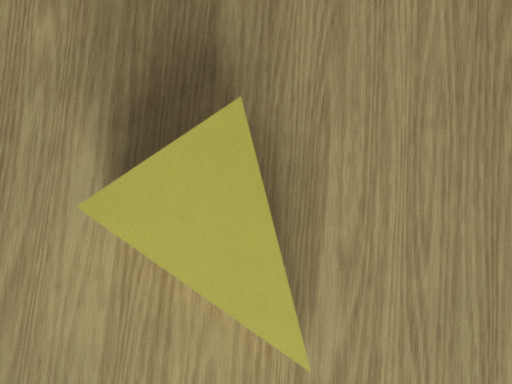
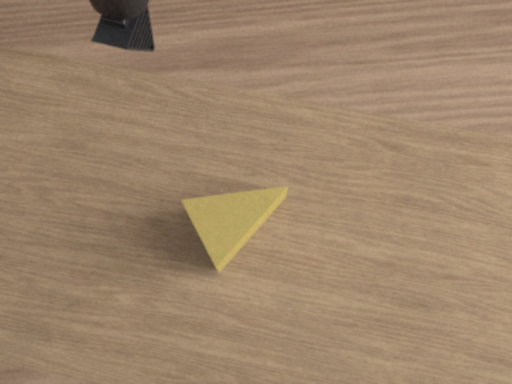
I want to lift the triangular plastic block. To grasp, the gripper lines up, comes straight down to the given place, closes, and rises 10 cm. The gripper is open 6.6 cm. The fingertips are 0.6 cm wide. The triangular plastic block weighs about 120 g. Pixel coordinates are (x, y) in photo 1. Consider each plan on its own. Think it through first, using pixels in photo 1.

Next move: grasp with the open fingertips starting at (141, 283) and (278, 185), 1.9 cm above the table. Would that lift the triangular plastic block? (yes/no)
Way in: clear.
The fingers overlap it by 2.3 cm from their tips.
Width at the pads: 4.8 cm
Once gripped, the pads press on it about 20° from head-on.
Weight: about 120 g
Center of mass: (213, 225), 0.2 cm horizontally from the middle of where it's gripped
The pads can hold that.
Answer: yes

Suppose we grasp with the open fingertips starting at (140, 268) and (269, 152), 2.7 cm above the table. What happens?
Way in: clear.
The fingers overlap it by 1.5 cm from their tips.
Width at the pads: 5.4 cm
Once gripped, the pads press on it about 20° from head-on.
Weight: about 120 g
Center of mass: (213, 225), 0.7 cm horizontally from the middle of where it's gripped
The pads can hold that.
Answer: It's held firmly, and lifts cleanly.

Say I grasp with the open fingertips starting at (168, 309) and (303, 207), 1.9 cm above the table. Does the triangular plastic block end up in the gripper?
Way in: clear.
The fingers overlap it by 2.3 cm from their tips.
Width at the pads: 3.8 cm
Once gripped, the pads press on it about 20° from head-on.
Weight: about 120 g
Center of mass: (213, 225), 1.6 cm horizontally from the middle of where it's gripped
The pads can hold that.
Answer: Yes.

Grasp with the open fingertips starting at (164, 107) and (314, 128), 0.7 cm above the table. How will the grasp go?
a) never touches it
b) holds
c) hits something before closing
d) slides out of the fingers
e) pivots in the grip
Way in: clear.
The fingers overlap it by 3.5 cm from their tips.
They meet a corner or a slope.
That's too steep for friction to hold.
Answer: d

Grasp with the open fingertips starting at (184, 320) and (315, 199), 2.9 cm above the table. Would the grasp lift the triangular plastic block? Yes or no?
Way in: clear.
The fingers overlap it by 1.3 cm from their tips.
Width at the pads: 3.4 cm
Once gripped, the pads press on it about 20° from head-on.
Weight: about 120 g
Center of mass: (213, 225), 1.9 cm horizontally from the middle of where it's gripped
The pads can hold that.
Answer: Yes

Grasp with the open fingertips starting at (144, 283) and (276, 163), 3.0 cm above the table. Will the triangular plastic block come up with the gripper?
Way in: clear.
The fingers overlap it by 1.2 cm from their tips.
Width at the pads: 5.0 cm
Once gripped, the pads press on it about 20° from head-on.
Weight: about 120 g
Center of mass: (213, 225), 0.1 cm horizontally from the middle of where it's gripped
The pads can hold that.
Answer: Yes

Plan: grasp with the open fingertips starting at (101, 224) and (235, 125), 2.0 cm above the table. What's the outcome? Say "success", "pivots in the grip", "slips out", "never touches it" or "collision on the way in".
Way in: a finger hits the triangular plastic block at (242, 113).
Answer: collision on the way in

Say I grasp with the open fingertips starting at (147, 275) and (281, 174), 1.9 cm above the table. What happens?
Way in: clear.
The fingers overlap it by 2.3 cm from their tips.
Width at the pads: 5.0 cm
Once gripped, the pads press on it about 20° from head-on.
Weight: about 120 g
Center of mass: (213, 225), 0.0 cm horizontally from the middle of where it's gripped
The pads can hold that.
Answer: It's held firmly, and lifts cleanly.
